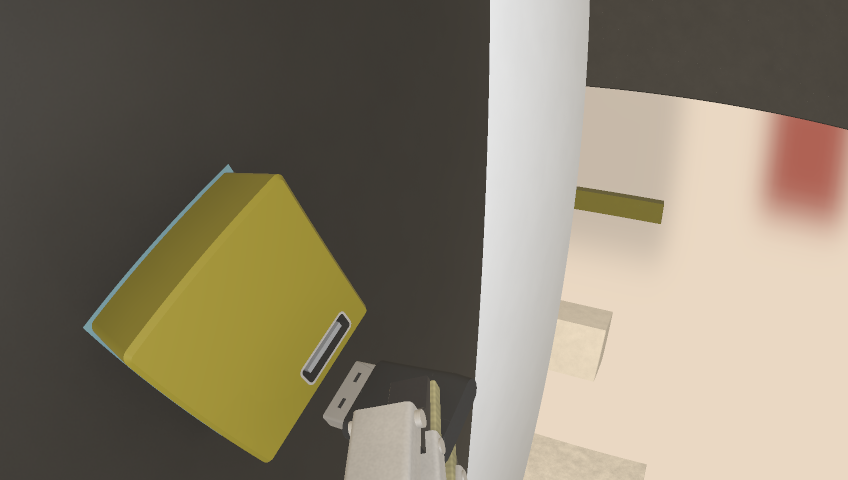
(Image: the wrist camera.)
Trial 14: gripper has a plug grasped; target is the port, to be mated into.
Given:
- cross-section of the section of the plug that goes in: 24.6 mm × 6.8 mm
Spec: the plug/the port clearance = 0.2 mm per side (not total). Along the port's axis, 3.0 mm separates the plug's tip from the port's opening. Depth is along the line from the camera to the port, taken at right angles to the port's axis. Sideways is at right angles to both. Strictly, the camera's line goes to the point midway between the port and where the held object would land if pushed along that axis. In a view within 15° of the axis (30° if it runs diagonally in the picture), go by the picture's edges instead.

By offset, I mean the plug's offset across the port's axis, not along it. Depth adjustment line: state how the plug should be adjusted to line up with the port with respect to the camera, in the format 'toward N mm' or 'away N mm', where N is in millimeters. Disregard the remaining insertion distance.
toward 13.6 mm

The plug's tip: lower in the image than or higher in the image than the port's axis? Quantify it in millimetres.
lower, 12.0 mm

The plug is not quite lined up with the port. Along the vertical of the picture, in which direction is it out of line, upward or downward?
Downward

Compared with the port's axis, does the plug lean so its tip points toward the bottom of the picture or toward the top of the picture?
down

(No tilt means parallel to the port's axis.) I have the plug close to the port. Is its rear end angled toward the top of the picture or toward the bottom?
Top

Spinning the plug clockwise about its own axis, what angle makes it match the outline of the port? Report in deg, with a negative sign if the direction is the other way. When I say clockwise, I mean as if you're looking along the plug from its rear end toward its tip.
-6

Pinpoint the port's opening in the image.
[326, 348]

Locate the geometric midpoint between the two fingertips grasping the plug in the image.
[422, 401]

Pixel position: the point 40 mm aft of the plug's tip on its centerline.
[445, 417]

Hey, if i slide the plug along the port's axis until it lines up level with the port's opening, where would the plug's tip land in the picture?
[337, 390]
